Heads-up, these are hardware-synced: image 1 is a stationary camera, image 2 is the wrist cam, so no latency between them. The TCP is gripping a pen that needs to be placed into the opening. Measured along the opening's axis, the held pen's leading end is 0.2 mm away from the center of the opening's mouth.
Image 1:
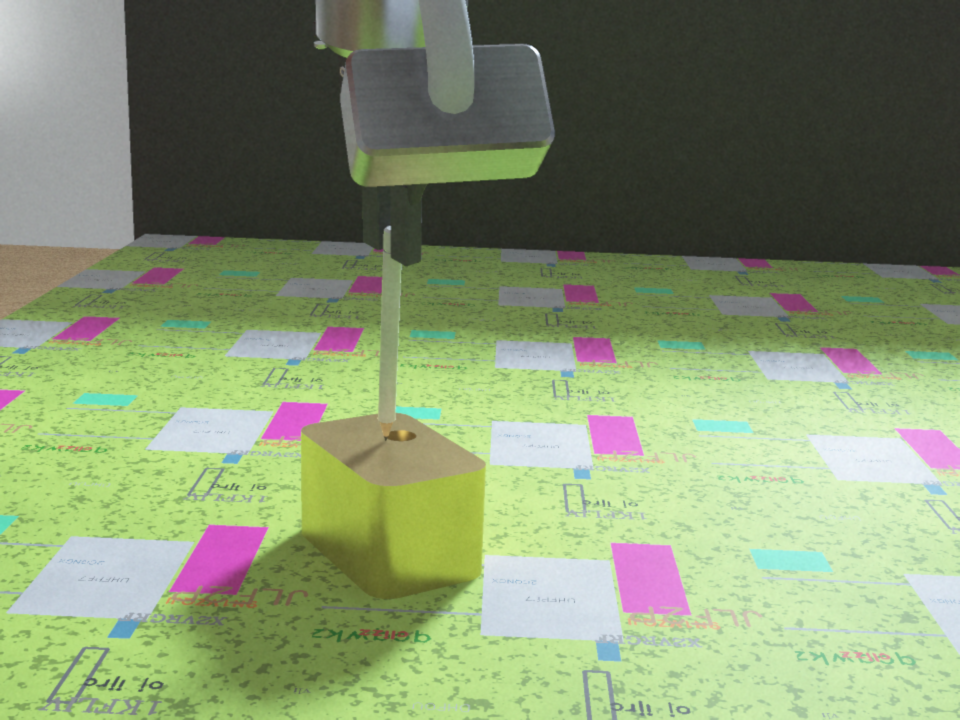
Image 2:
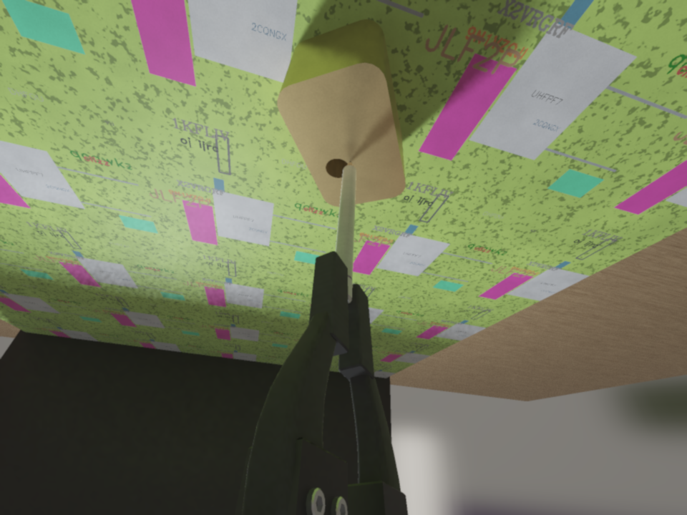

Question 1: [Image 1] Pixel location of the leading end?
[385, 440]

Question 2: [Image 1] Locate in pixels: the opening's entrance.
[400, 435]

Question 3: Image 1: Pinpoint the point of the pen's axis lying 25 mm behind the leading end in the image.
[387, 389]

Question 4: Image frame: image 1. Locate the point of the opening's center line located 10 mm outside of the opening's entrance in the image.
[400, 414]

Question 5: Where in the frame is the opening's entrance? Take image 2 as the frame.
[337, 168]

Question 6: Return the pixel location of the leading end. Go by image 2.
[350, 161]

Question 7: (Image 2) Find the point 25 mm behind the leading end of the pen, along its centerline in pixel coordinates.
[348, 186]

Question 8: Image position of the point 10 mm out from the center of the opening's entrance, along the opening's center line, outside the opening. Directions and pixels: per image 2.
[336, 180]

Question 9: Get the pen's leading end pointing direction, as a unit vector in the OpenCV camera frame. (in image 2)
[0.05, -0.73, 0.68]

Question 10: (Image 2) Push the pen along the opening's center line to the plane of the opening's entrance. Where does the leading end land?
[350, 161]

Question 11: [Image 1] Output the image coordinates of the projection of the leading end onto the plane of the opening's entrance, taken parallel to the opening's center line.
[385, 440]

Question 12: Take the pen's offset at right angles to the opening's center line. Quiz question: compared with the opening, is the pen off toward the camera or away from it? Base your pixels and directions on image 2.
Toward it

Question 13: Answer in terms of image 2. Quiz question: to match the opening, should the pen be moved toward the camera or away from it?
Away from it

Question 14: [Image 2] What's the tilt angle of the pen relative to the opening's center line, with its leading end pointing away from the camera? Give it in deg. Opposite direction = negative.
9

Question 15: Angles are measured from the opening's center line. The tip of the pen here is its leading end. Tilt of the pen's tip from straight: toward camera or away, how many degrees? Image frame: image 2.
Away, 9°

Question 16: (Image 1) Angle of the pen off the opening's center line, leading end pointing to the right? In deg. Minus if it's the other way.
-1
